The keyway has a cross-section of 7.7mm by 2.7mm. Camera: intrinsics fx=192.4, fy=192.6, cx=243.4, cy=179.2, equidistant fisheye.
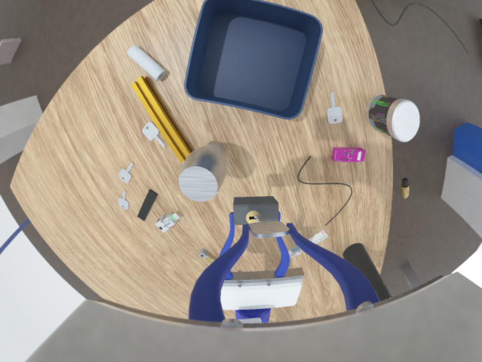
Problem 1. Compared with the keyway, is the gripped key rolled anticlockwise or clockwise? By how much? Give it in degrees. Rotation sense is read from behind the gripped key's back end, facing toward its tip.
Hard to tell from this view: somewhere between 22 deg clockwise and 9 deg anticlockwise. I'd look again from closer, or from another side.
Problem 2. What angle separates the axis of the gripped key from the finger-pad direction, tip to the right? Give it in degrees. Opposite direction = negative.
-11
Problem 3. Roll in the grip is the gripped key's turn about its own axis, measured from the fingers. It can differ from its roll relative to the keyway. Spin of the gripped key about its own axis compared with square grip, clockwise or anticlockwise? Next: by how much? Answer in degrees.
Hard to tell from this view: somewhere between 22 deg clockwise and 10 deg anticlockwise. A closer look or another angle would help.
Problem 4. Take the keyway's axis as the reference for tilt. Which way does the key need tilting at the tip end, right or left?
Right
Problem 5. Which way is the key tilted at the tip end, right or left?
Left
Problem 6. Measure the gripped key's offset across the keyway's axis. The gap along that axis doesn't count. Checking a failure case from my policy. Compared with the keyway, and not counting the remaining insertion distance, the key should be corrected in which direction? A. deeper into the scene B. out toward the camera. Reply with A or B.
A
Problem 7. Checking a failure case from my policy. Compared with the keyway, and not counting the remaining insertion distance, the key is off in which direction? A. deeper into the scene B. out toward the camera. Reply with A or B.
B
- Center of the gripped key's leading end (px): (256, 215)
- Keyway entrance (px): (253, 217)
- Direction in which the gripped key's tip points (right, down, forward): [-0.16, -0.08, 0.98]
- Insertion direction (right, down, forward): [-0.02, -0.12, 0.99]
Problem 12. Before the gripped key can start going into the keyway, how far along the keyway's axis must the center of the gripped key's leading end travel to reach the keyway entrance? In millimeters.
Unclear at this size: roughly 0 to 13 mm. A closer look would help.
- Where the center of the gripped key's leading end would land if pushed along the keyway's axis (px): (256, 215)
